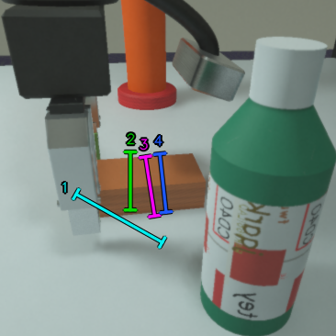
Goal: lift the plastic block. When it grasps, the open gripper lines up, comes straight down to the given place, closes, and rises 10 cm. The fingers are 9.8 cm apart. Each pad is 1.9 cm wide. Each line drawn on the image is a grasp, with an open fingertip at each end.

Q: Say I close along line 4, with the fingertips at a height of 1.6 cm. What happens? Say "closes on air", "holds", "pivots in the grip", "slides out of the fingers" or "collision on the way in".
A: holds
